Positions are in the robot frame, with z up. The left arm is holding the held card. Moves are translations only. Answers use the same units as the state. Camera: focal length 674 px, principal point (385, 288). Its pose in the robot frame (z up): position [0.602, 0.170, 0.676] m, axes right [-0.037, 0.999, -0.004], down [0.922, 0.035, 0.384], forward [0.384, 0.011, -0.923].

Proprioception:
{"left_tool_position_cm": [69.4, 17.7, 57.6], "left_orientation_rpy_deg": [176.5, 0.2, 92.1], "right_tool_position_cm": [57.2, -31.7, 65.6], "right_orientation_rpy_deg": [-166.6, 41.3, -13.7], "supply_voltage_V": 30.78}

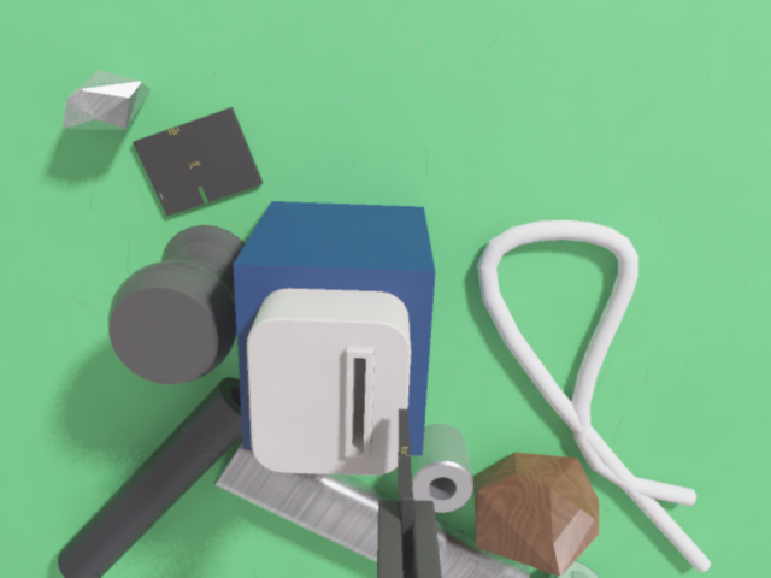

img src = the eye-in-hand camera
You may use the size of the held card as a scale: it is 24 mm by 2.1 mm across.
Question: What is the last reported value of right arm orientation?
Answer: [-166.6, 41.3, -13.7]

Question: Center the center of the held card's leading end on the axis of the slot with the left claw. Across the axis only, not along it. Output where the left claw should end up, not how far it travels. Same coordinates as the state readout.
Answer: [68.3, 16.7, 57.6]

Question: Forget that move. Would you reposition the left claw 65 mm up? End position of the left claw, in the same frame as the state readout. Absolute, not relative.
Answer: [69.4, 17.7, 64.1]
